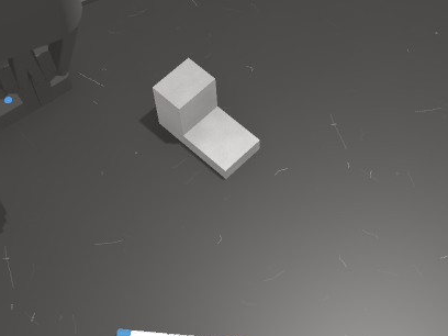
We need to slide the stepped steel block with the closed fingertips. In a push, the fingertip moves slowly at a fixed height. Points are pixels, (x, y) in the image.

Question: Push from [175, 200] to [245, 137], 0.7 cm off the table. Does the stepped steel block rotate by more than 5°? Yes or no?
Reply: Yes
